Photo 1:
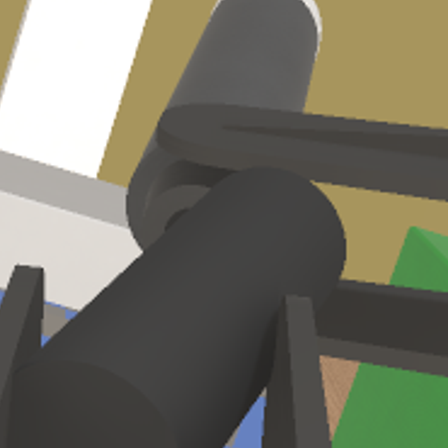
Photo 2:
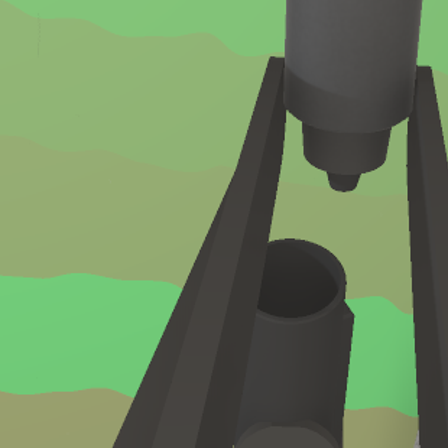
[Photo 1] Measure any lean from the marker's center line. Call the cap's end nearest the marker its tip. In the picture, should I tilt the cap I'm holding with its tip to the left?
Yes
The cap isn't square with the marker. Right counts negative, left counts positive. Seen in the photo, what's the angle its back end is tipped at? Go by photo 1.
11°
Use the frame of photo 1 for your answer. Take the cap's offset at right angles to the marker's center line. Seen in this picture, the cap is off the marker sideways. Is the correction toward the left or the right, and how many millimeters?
Toward the left, 8.8 mm
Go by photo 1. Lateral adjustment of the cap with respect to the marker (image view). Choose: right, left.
Left
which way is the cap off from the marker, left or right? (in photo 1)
right
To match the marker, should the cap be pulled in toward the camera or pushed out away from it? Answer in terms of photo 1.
Pushed out
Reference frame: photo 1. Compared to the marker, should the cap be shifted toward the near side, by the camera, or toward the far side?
Toward the far side, 8.8 mm.
